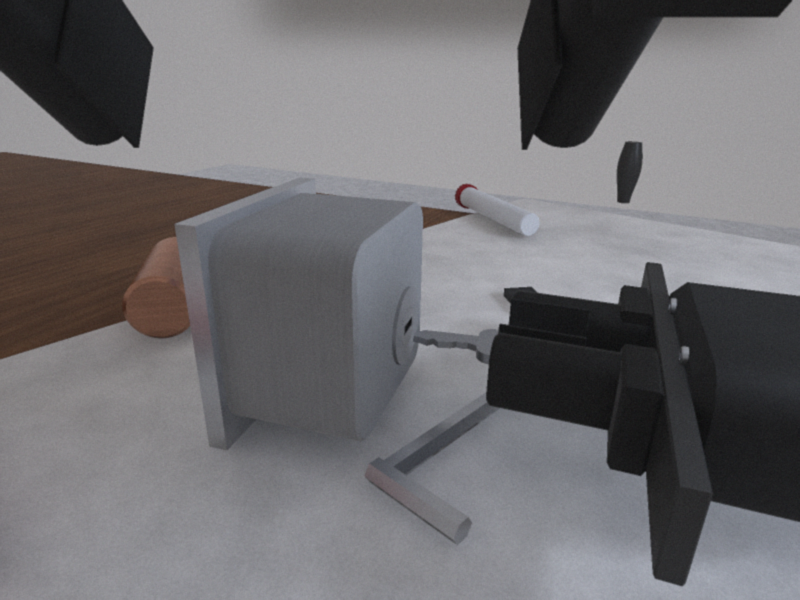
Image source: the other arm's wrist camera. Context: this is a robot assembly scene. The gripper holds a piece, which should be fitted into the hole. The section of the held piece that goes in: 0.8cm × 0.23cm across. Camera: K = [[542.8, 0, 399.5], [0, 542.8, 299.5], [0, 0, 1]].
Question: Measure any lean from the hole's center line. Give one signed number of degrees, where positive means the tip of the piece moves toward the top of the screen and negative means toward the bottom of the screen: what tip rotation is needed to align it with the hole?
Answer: 2
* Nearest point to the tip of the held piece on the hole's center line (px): x=416, y=327
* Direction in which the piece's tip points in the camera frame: [-0.97, -0.10, 0.20]
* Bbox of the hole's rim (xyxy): [404, 316, 411, 335]
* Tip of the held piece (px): x=413, y=337
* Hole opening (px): x=407, y=325

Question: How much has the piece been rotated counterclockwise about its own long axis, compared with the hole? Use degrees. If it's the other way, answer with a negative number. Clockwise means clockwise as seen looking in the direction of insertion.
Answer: 0
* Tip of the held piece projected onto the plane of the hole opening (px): x=405, y=335

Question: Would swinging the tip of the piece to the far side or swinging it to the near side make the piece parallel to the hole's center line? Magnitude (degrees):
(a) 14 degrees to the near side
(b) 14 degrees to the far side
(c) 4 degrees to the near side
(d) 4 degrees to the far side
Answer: d
